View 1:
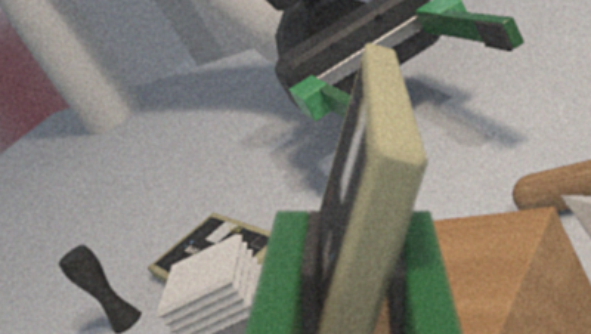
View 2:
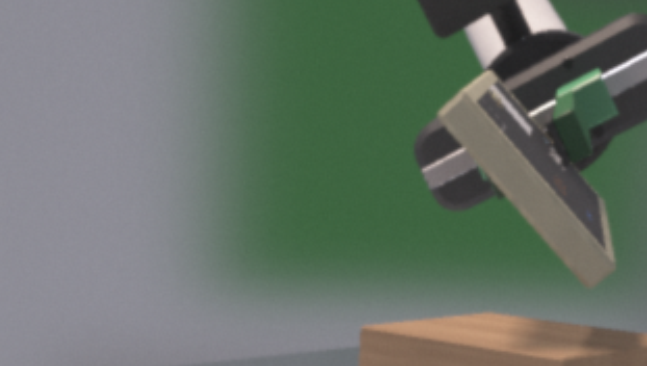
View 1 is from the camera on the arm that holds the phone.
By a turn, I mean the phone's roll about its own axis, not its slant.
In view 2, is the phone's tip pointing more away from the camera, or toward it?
toward
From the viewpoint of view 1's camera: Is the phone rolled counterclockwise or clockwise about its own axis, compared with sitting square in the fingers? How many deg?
clockwise, 15°
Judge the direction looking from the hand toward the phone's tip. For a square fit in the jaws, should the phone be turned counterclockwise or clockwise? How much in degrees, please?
counterclockwise, 15°
